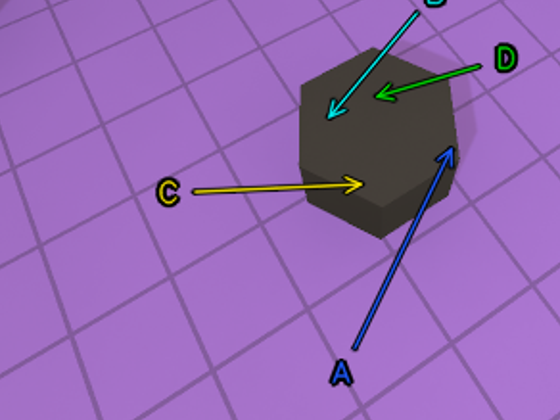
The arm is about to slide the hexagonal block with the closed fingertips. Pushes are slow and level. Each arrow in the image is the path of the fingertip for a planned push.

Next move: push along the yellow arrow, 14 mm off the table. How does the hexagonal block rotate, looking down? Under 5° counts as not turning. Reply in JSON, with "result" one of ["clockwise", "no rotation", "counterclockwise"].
{"result": "counterclockwise"}

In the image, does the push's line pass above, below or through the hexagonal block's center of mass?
Below it

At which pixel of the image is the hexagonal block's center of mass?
(376, 142)

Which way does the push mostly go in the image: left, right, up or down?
right
